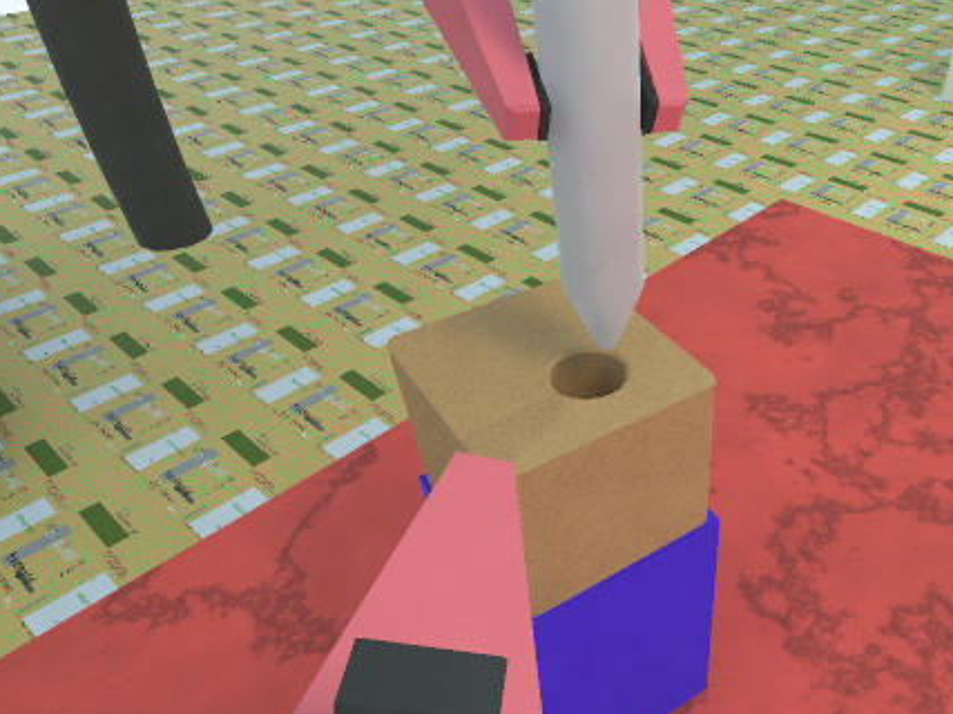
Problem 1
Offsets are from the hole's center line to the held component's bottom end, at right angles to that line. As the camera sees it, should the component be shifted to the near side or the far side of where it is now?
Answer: the near side

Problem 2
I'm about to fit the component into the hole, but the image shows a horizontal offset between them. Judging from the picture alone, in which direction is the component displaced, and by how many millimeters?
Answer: Right, 5 mm.

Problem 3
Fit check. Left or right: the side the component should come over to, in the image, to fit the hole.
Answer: Left

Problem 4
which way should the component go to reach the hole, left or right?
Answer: left
